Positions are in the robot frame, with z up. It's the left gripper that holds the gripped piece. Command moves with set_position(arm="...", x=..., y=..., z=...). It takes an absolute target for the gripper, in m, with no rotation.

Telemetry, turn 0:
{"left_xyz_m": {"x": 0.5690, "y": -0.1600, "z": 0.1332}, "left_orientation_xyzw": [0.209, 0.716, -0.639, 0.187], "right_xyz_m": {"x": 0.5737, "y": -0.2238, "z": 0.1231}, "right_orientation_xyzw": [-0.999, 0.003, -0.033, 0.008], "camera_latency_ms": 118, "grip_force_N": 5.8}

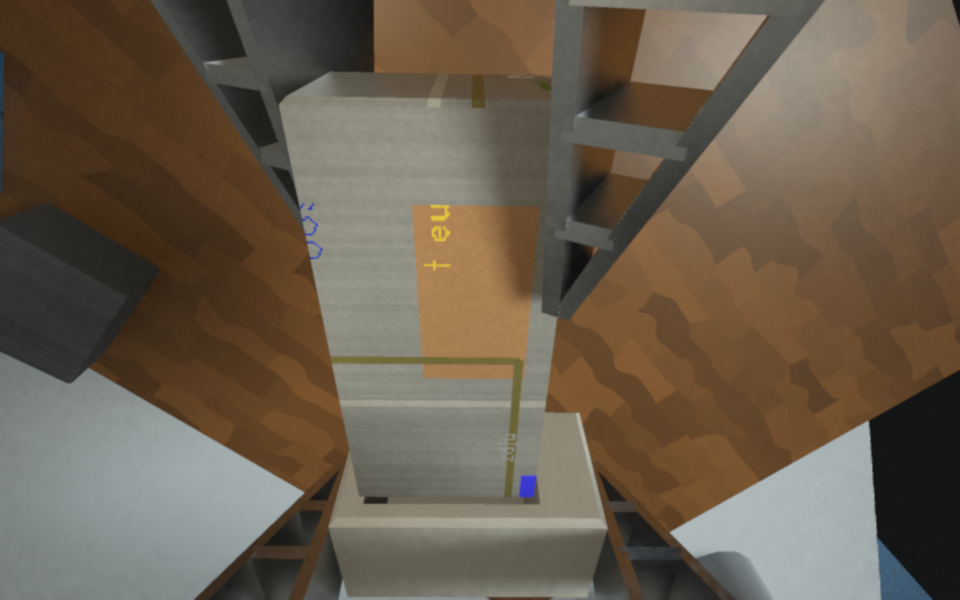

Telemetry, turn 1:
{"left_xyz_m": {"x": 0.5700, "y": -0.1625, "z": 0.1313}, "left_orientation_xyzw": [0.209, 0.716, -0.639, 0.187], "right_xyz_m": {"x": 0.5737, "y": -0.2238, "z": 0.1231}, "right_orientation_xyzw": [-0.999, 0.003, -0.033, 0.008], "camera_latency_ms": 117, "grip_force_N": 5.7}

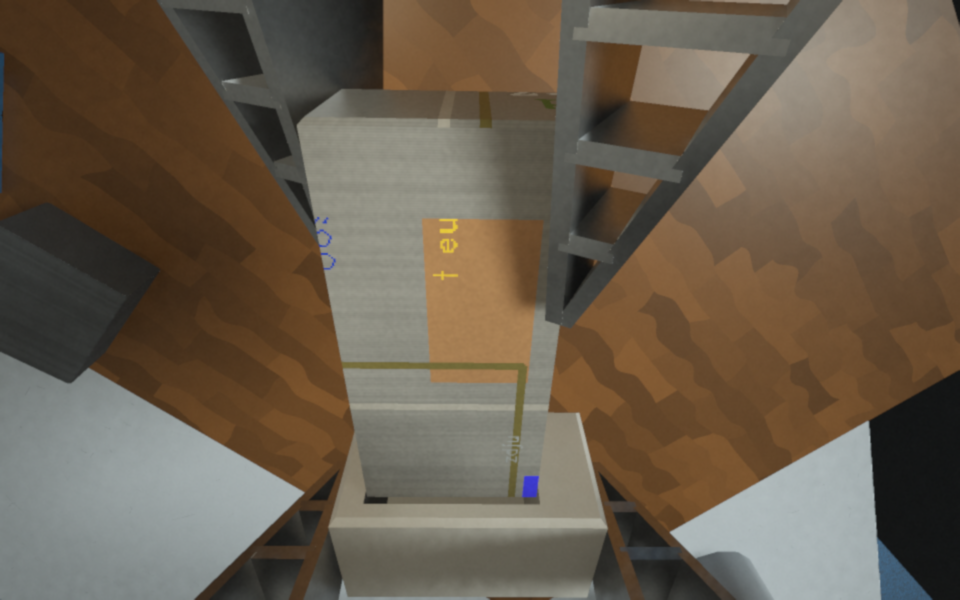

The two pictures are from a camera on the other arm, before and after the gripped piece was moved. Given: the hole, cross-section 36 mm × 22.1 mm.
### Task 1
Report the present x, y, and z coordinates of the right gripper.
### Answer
{"x": 0.5737, "y": -0.2238, "z": 0.1231}

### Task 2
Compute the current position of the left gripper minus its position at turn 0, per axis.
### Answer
{"x": 0.0010, "y": -0.0025, "z": -0.0019}
